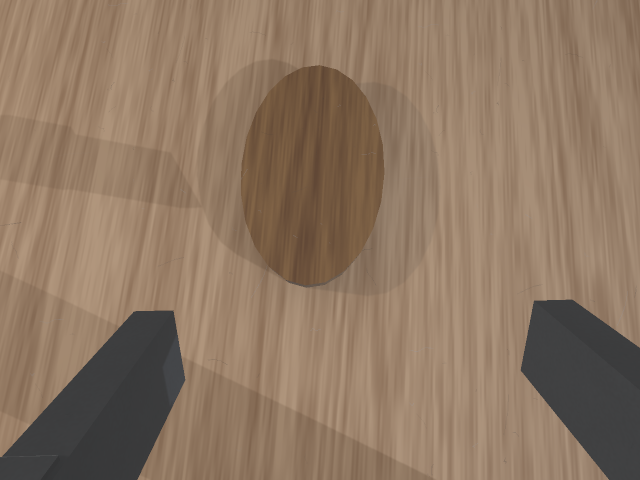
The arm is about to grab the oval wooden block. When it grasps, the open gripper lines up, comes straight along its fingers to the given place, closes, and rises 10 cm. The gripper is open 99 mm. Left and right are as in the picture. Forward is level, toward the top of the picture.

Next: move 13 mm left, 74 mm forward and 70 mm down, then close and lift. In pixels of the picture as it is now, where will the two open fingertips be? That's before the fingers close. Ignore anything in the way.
(215, 182) and (408, 177)

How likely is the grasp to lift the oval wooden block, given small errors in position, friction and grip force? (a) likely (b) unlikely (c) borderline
c

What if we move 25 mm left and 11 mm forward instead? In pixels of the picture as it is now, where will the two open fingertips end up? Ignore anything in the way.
(96, 305) and (436, 296)

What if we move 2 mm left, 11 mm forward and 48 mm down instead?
(220, 308) and (456, 302)

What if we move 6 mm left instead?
(157, 345) and (504, 336)
